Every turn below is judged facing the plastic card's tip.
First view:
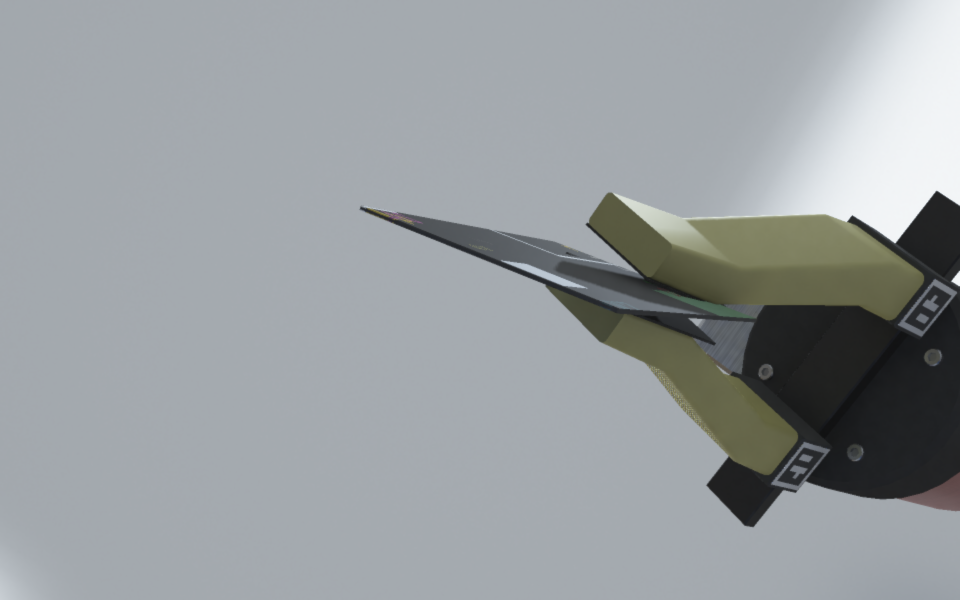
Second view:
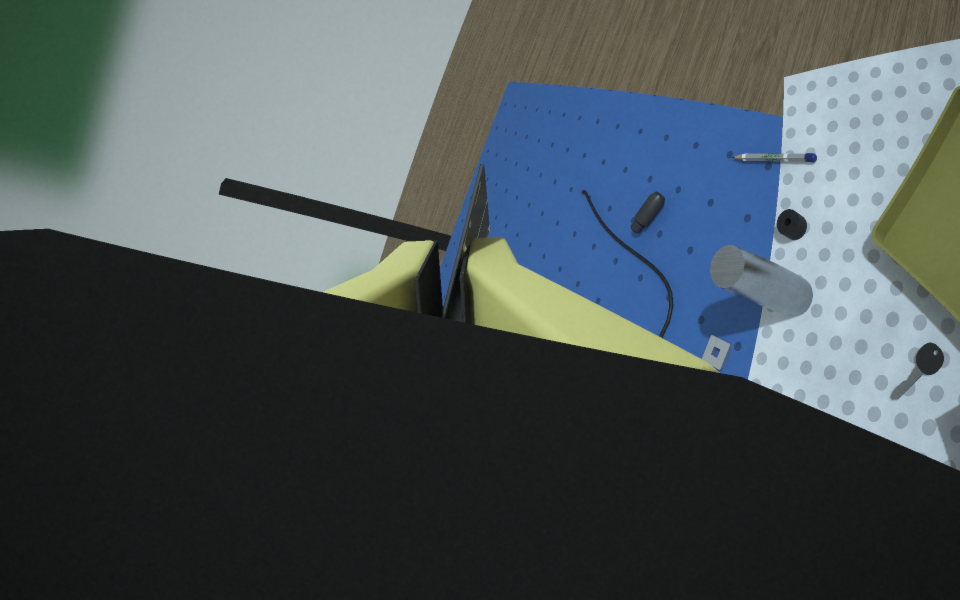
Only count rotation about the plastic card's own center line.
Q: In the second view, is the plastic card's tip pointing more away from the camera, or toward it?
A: Away

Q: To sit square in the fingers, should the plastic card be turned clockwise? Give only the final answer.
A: Yes

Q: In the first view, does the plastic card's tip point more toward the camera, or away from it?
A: Toward
